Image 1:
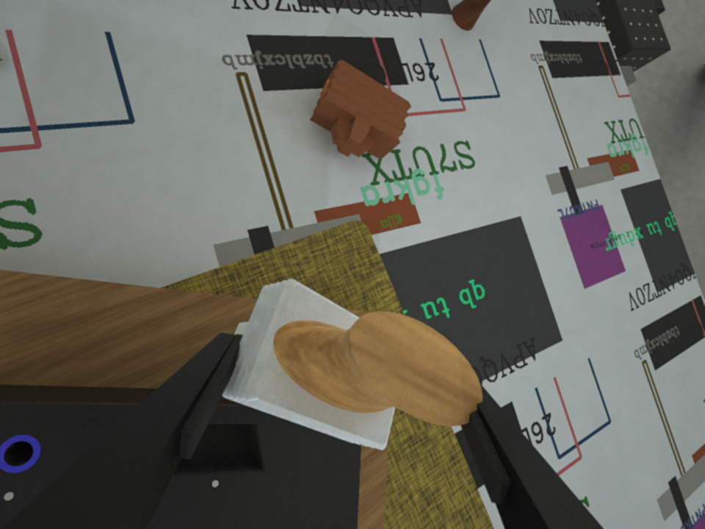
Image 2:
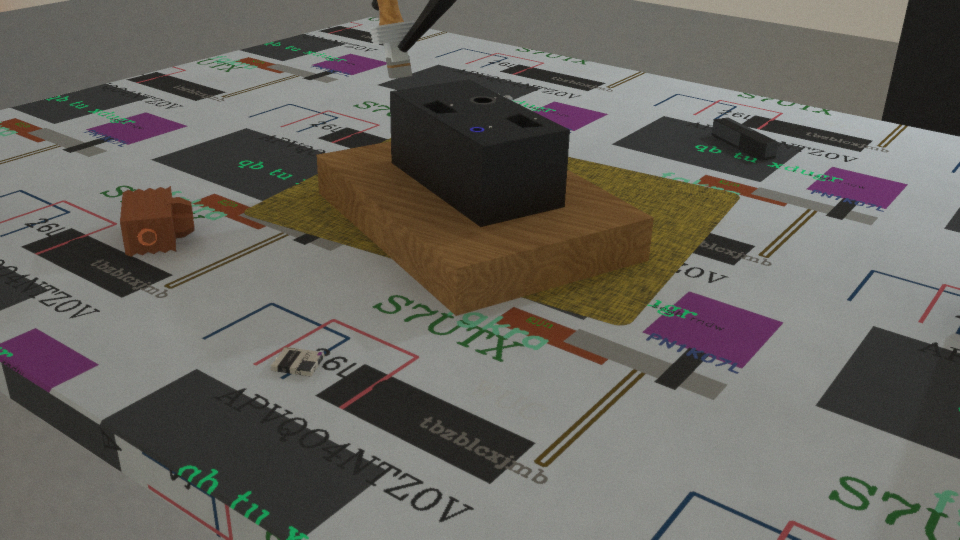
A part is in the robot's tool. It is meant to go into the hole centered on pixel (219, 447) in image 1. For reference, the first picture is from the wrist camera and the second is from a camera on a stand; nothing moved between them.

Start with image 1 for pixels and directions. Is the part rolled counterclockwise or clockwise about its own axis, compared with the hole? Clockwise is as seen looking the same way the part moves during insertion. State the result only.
clockwise
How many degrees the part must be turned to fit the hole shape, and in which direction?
17° counterclockwise
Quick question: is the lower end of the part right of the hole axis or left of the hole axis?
right
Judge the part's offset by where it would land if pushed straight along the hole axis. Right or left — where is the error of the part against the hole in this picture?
Right
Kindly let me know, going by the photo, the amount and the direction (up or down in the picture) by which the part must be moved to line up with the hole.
Down, 27.1 mm
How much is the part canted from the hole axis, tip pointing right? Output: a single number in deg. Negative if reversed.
-16
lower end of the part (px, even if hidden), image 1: (265, 365)
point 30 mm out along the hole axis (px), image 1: (233, 471)
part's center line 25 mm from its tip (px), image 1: (313, 367)
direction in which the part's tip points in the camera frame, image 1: [-0.65, 0.17, 0.74]
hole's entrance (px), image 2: (438, 107)
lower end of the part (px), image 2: (400, 77)
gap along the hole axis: 24.7 mm
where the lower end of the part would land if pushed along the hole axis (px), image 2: (400, 110)
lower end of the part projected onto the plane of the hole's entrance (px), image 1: (249, 363)
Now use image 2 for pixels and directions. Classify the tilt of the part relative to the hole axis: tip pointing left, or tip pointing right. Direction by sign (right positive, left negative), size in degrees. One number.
9
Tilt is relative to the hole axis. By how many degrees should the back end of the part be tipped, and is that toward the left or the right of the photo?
9°, toward the right.
